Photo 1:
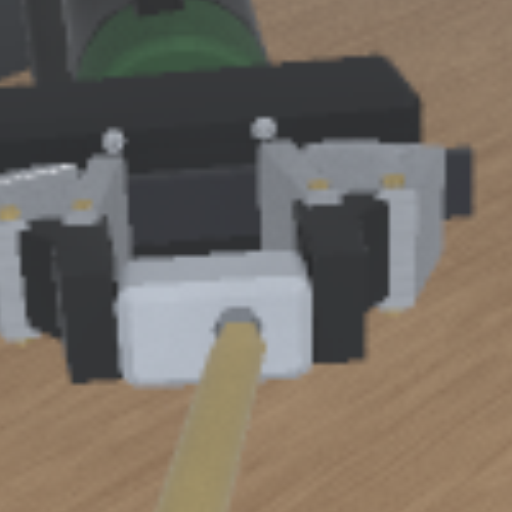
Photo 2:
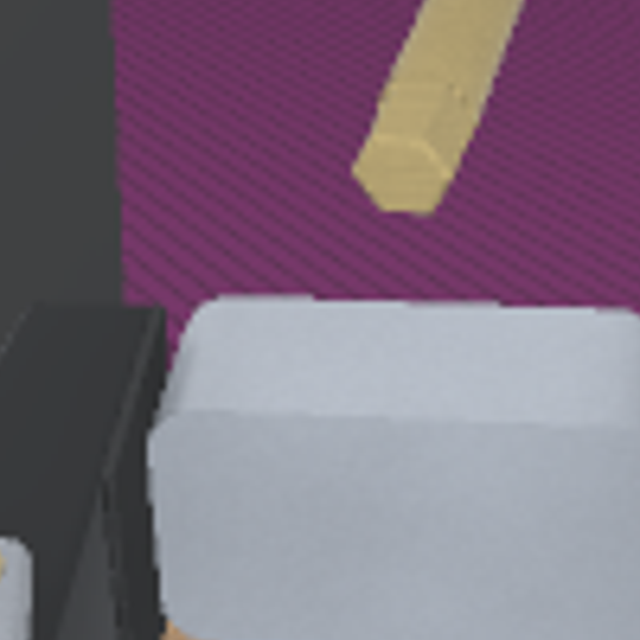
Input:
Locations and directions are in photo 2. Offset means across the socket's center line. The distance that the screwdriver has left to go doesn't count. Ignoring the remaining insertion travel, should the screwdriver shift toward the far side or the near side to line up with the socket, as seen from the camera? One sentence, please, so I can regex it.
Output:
It should shift toward the far side.

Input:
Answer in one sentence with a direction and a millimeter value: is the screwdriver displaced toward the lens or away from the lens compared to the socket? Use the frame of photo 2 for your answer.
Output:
It is displaced 6 mm toward the lens.

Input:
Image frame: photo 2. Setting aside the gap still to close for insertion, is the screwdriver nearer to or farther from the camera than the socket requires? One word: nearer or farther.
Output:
nearer

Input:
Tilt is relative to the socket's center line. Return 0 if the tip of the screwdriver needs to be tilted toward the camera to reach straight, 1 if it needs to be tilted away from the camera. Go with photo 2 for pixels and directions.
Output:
0

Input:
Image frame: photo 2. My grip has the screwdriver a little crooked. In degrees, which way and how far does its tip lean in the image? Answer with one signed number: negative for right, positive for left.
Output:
8°

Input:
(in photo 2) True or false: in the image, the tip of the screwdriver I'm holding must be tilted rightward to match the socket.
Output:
True

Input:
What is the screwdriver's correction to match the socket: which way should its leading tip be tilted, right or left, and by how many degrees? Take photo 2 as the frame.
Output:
Right, 8 degrees
